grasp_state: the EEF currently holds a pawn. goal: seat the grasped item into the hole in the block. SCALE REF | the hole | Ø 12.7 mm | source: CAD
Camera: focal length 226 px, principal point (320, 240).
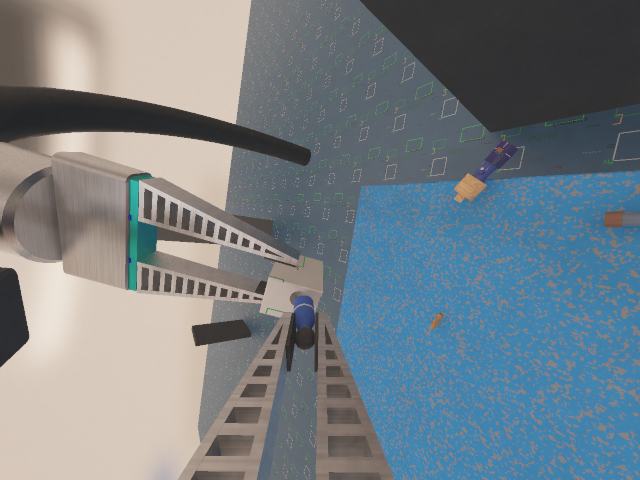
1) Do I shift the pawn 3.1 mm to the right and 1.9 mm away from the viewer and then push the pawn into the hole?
Not yet. That move goes the wrong way. Swing the pawn's rear end 6° to the left, pivoting on its leading end. Move the pawn 3.1 mm to the left and 1.9 mm away from the viewer. Then guide it straight in.

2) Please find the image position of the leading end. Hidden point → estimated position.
(303, 302)

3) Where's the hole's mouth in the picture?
(299, 299)

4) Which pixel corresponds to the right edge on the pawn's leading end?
(312, 303)

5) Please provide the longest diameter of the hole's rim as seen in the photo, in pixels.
19 px

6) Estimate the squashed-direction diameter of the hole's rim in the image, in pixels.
16 px

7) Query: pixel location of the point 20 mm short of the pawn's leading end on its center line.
(304, 326)

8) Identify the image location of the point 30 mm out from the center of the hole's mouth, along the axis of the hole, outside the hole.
(294, 333)

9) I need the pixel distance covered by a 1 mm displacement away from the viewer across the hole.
1.3

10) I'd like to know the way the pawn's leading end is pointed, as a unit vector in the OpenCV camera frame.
[-0.10, -0.40, 0.91]

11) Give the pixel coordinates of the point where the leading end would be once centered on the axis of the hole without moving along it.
(298, 304)

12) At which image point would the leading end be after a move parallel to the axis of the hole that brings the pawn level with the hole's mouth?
(304, 297)
